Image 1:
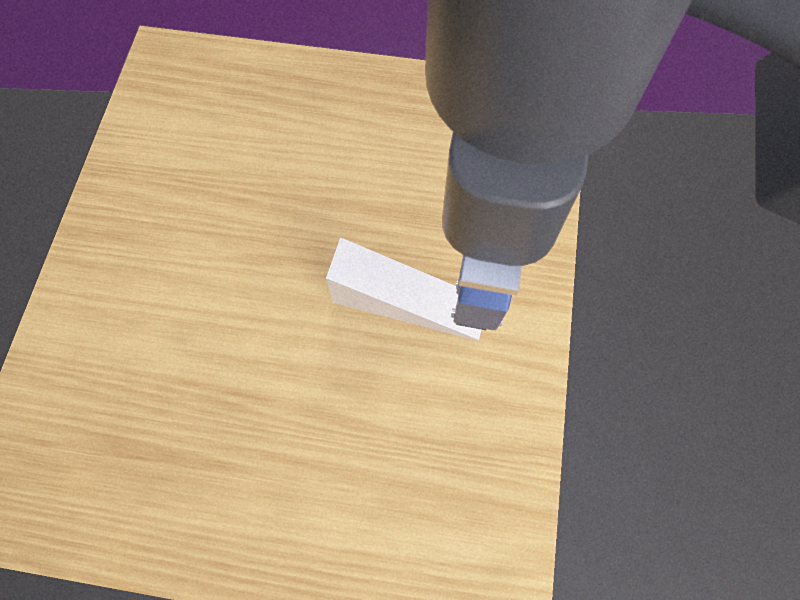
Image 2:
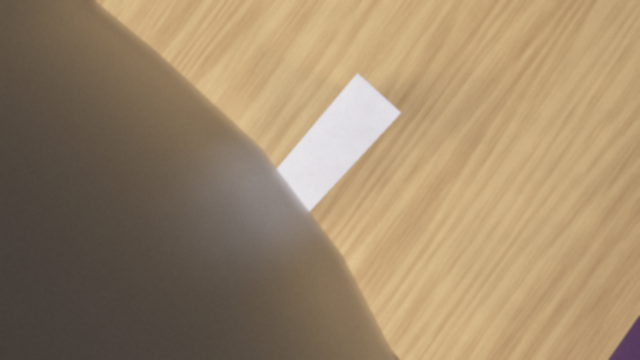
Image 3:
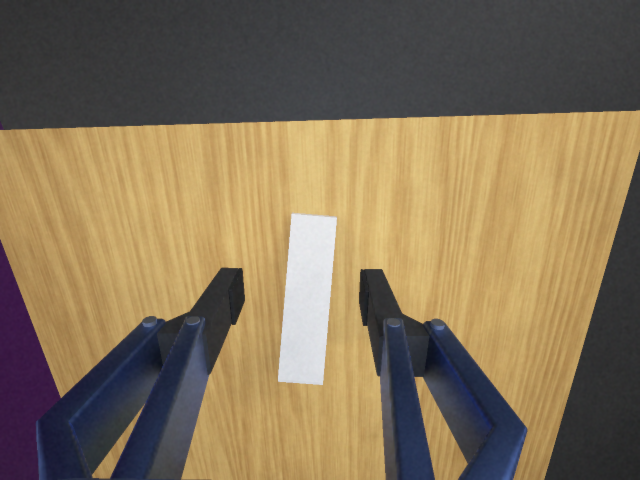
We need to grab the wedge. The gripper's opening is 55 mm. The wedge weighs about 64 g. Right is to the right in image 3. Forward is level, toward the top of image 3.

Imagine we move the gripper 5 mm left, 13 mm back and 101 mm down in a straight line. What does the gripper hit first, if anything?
The table
